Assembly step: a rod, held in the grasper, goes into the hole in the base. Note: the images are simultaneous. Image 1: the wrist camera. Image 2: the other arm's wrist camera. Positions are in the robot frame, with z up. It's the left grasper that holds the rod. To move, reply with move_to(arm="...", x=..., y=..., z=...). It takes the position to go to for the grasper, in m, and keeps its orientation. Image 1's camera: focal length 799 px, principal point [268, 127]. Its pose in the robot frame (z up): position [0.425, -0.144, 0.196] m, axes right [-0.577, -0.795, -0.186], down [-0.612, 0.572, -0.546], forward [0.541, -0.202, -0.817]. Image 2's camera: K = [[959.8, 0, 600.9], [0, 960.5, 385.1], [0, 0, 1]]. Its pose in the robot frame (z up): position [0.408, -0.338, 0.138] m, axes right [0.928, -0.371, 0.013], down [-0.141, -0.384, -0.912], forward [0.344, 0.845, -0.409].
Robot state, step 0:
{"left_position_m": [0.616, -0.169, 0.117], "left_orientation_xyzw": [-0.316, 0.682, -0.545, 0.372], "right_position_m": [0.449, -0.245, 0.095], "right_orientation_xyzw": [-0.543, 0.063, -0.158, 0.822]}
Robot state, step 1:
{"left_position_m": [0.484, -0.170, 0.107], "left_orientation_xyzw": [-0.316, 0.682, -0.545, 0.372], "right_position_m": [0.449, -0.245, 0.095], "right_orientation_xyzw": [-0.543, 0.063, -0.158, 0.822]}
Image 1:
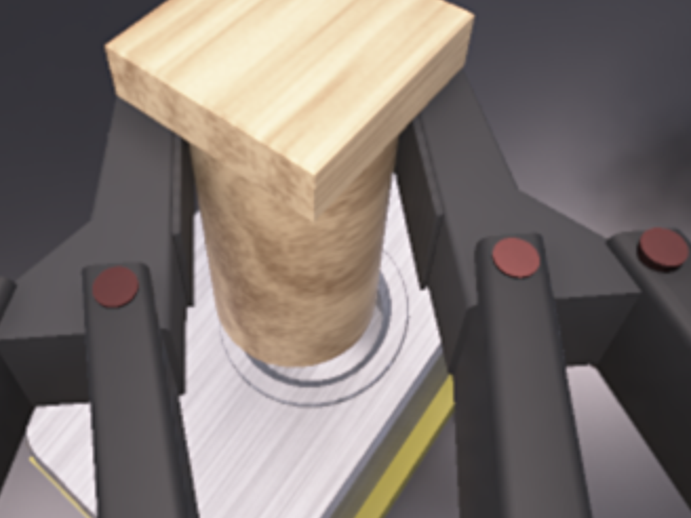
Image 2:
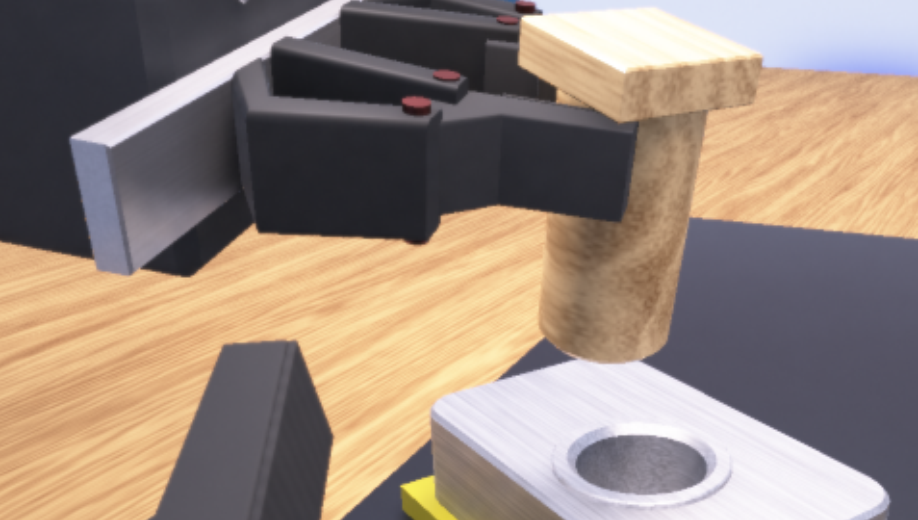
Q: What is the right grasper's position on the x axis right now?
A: 0.449
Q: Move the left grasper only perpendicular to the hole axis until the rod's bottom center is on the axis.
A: move_to(arm="left", x=0.492, y=-0.175, z=0.107)
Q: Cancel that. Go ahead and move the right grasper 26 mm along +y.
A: move_to(arm="right", x=0.449, y=-0.219, z=0.095)
